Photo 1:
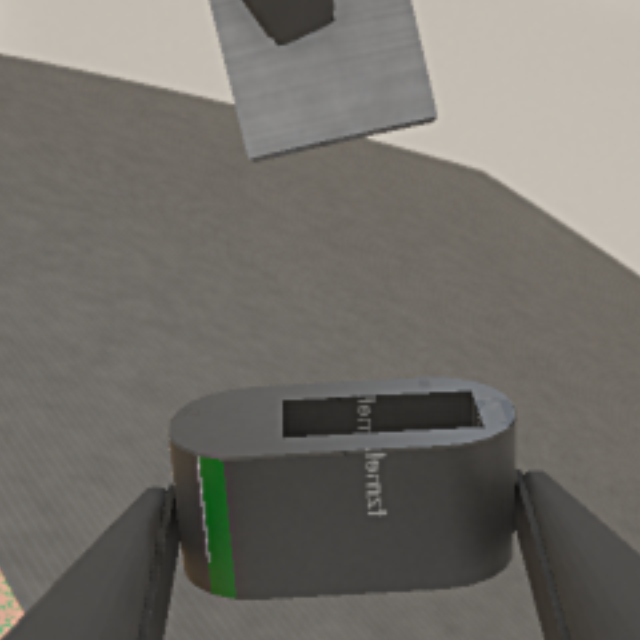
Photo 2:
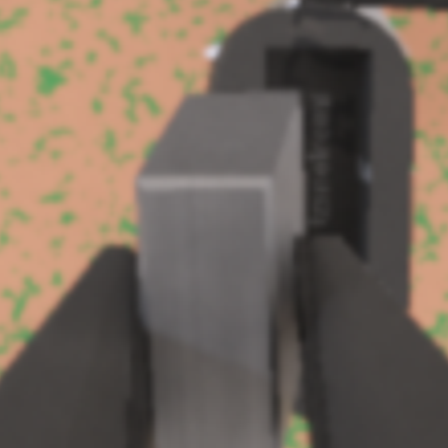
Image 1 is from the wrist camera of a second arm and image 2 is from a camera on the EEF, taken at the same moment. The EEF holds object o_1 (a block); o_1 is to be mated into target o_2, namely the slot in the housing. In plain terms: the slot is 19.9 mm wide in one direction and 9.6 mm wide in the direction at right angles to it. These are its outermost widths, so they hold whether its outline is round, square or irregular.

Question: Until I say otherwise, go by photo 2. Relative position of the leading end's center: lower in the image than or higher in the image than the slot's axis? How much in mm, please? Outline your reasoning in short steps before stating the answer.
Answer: Leading end at (247, 213), slot at (317, 158)
Gap along the axis ≈ 26.7 mm
Pushed straight in, it lands at (229, 185)
Its miss has a component of 26.9 px down in the image
Scale that way ≈ 11.2 px/mm
Offset = 26.9 / 11.2 = 2.4 mm
Answer: lower, 2.4 mm
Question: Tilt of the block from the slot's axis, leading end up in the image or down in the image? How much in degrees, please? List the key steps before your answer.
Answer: Leading end at (247, 213)
20 mm back along its center line: (219, 293)
If it were straight, that would be at (265, 243)
The difference has a component of 51.8 px down in the image
At about 15.27 px/mm, that's 51.8 / 15.27 = 3.4 mm
Its rear end leans asin(3.4 / 20) = 10° that way, so its leading end points up in the image
Answer: up, 10°
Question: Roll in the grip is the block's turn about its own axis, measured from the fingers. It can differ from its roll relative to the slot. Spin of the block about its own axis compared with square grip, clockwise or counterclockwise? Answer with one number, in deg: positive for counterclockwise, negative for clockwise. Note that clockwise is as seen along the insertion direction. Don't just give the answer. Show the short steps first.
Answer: Across its leading end, its midline runs from (198, 214) to (296, 213)
Square in the fingers, that would run from (198, 214) to (296, 213)
So it's rolled about 0°
Answer: 0
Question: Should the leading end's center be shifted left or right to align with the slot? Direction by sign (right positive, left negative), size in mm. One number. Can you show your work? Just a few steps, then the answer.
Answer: Leading end at (247, 213), slot at (317, 158)
Gap along the axis ≈ 26.7 mm
Pushed straight in, it lands at (229, 185)
Its miss has a component of 87.0 px left
Scale that way ≈ 11.2 px/mm
Offset = 87.0 / 11.2 = 7.8 mm
Answer: 7.8
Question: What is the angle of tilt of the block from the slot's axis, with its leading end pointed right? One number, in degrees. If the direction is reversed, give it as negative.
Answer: 8
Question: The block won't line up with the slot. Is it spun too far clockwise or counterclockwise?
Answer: It's spun 3° too far counterclockwise.
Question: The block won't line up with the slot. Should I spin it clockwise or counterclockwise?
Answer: Spin it 3° clockwise.
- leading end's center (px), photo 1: (341, 140)
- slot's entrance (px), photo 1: (380, 413)
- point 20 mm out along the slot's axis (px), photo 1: (374, 222)
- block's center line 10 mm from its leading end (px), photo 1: (318, 44)
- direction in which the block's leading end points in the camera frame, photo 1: [0.23, 0.90, 0.38]
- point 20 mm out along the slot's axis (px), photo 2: (341, 175)
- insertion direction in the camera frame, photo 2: [0.00, -0.15, 0.99]
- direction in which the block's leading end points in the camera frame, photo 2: [0.14, -0.32, 0.94]
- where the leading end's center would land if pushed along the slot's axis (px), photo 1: (352, 386)
